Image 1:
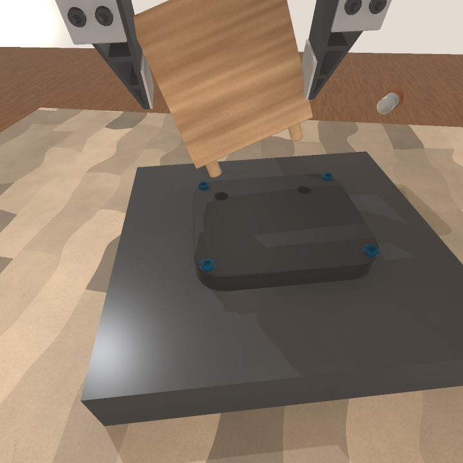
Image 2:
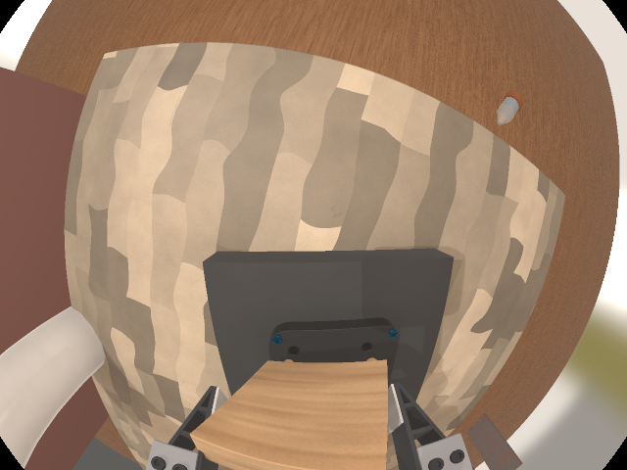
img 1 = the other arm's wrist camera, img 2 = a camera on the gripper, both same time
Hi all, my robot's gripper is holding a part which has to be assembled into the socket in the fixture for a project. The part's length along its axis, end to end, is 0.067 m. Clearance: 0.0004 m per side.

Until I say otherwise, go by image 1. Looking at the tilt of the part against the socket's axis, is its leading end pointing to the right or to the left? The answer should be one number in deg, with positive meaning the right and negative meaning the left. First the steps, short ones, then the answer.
Leading end at [257, 157]
50 mm back along its center line: [217, 40]
If it were straight, that would be at [261, 33]
The difference has a component of 45.1 px to the left
At about 2.65 px/mm, that's 45.1 / 2.65 = 17.0 mm
Its rear end leans asin(17.0 / 50) = 20° that way, so its leading end points to the right
Final answer: 20
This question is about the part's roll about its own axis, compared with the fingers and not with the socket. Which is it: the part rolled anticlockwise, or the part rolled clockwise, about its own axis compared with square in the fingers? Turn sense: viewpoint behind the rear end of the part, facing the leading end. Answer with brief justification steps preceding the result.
Across its leading end, its midline runs from [211, 177] to [302, 136]
Square in the fingers, that would run from [210, 175] to [305, 138]
So it's rolled about 8° anticlockwise
Final answer: anticlockwise
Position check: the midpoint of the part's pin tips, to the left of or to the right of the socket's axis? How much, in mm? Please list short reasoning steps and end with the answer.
Leading end at [257, 157], socket at [263, 192]
Gap along the axis ≈ 17.4 mm
Pushed straight in, it lands at [255, 187]
Its miss has a component of 7.6 px to the left
Scale that way ≈ 2.0 px/mm
Offset = 7.6 / 2.0 = 3.8 mm
Final answer: left, 3.8 mm
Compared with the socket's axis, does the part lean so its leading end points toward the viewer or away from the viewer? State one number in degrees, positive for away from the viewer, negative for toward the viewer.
-8
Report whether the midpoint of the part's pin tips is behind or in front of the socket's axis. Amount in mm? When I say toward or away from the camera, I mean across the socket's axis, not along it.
behind, 3.9 mm
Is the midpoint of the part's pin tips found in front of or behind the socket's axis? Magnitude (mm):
behind, 3.9 mm
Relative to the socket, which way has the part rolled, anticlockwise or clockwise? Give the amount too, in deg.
anticlockwise, 9°
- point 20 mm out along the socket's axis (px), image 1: [265, 156]
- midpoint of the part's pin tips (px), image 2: [329, 364]
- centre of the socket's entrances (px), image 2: [331, 349]
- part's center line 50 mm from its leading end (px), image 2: [295, 435]
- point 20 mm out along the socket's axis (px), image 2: [335, 373]
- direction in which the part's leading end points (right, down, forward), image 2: [0.27, 0.02, 0.96]
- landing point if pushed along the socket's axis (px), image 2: [325, 343]
